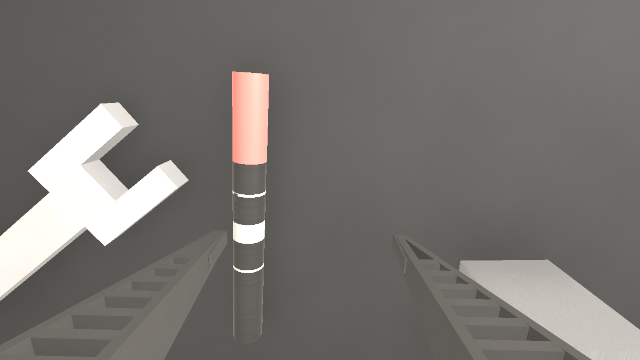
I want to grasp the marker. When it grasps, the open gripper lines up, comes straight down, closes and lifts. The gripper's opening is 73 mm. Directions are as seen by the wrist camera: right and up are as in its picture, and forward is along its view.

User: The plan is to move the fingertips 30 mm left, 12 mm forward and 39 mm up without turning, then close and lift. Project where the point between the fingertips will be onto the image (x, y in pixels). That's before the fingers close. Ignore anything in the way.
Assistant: (249, 153)

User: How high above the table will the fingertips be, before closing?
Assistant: 8 mm

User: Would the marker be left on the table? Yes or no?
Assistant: No
